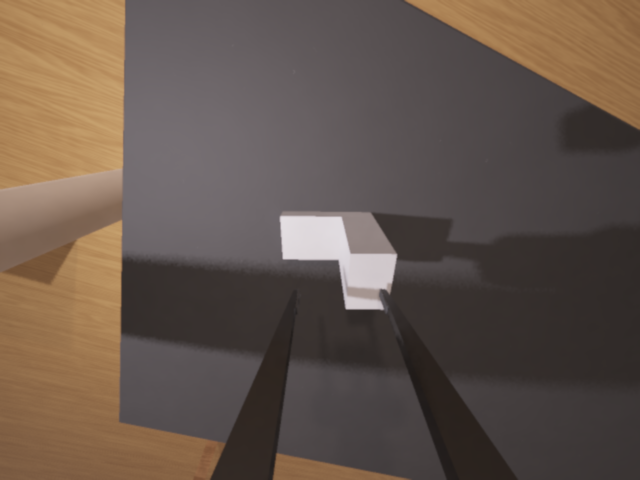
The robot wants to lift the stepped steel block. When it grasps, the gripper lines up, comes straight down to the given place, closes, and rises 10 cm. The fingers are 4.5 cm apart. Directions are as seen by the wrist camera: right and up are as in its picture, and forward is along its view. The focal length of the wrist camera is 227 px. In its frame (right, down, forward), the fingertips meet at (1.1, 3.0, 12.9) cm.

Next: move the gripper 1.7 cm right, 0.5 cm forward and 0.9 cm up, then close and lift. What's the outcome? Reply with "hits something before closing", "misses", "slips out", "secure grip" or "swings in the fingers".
secure grip

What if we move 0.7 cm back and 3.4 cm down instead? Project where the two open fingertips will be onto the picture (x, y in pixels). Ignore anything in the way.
(298, 359) and (382, 359)

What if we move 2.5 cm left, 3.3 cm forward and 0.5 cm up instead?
(269, 274) and (331, 274)

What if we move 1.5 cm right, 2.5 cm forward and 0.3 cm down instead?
(325, 288) and (391, 288)

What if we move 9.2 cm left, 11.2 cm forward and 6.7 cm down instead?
(223, 330) and (265, 330)

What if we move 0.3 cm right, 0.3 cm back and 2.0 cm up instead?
(304, 257) and (385, 257)

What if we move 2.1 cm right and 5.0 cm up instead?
(337, 204) and (416, 203)

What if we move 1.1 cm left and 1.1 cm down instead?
(280, 310) and (359, 310)

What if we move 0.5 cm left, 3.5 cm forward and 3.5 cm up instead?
(298, 232) and (360, 232)
